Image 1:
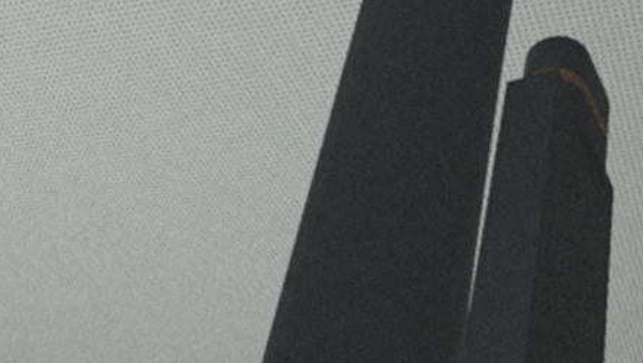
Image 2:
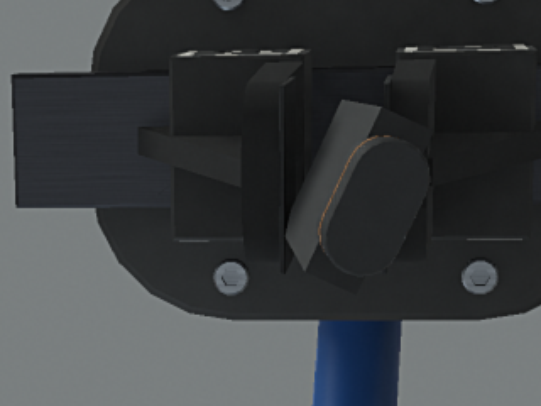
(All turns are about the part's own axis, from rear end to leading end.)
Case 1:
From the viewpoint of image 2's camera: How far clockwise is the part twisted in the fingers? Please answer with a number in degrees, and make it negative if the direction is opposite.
+25
